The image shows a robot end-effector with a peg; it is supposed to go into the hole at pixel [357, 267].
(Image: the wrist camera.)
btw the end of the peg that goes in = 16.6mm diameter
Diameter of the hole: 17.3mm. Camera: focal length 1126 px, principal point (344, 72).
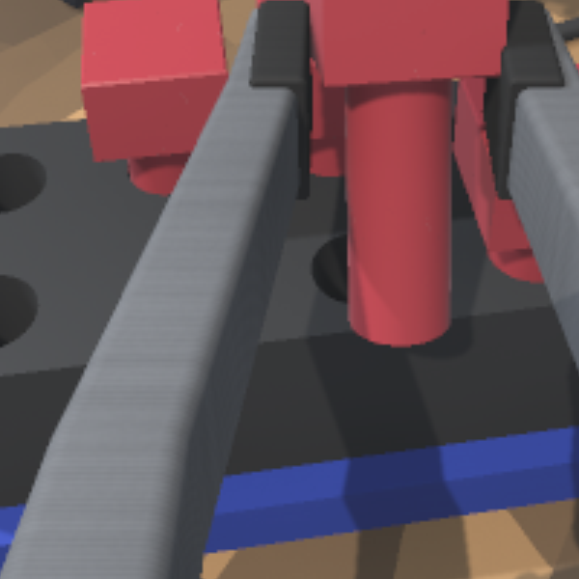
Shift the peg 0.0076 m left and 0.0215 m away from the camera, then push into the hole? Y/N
No. Tilt the peg's back end 2 degrees right and 21 degrees towards the camera, pivoting on its bottom. Then make that move, and guide it straight in.
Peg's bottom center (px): (399, 318)
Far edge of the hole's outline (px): (359, 233)
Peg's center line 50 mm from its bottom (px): (397, 23)
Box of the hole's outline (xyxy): [311, 233, 404, 304]
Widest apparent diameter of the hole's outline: 93 px
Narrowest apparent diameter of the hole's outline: 70 px
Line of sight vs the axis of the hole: 41 degrees
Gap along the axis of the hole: 0.0124 m
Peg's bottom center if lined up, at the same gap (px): (358, 221)
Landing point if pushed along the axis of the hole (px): (397, 365)
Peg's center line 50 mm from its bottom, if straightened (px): (411, 82)
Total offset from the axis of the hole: 0.0228 m
